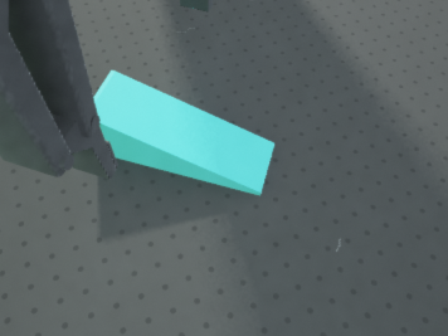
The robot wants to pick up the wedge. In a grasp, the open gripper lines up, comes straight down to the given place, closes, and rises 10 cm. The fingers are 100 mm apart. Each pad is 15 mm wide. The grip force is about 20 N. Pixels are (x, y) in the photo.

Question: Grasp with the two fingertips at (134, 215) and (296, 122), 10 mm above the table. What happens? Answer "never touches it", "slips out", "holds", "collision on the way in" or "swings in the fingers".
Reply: slips out
